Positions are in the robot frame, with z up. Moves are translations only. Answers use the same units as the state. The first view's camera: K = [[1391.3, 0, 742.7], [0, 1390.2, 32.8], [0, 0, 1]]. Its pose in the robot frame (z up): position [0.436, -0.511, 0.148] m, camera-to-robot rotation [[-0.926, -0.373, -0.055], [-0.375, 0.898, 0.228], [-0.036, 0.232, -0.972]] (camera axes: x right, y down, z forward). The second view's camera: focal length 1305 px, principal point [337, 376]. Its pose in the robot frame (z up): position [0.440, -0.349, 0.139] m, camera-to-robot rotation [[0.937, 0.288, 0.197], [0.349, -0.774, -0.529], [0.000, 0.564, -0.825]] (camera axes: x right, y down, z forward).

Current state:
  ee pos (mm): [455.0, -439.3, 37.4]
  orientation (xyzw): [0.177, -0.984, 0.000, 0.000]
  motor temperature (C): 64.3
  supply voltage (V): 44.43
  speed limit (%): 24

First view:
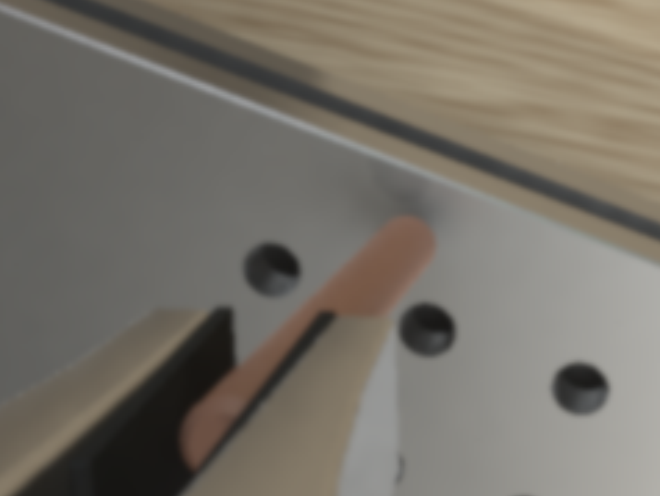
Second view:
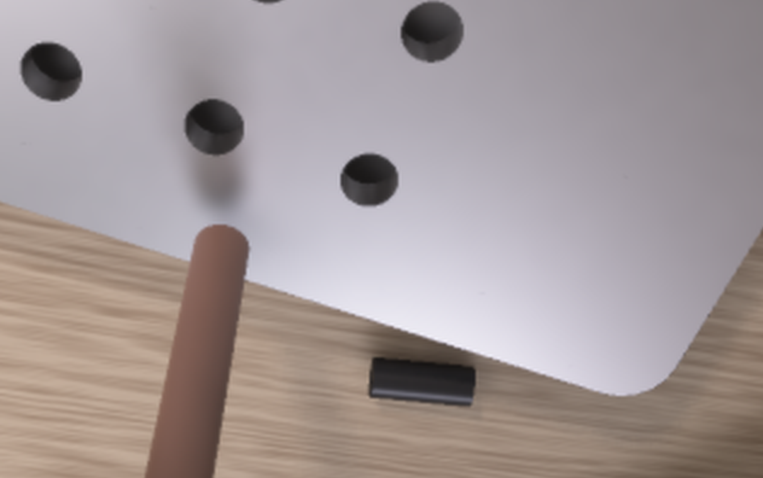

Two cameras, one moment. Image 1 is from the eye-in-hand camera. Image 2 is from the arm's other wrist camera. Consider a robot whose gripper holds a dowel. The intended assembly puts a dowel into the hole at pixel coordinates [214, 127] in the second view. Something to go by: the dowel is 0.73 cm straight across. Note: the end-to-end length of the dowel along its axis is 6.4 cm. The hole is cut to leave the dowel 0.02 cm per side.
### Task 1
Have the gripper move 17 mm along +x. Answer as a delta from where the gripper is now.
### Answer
[17.0, 0.0, 0.0]
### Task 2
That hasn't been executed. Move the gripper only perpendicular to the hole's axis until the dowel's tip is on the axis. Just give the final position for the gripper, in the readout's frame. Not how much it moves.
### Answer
[449.4, -426.4, 37.4]
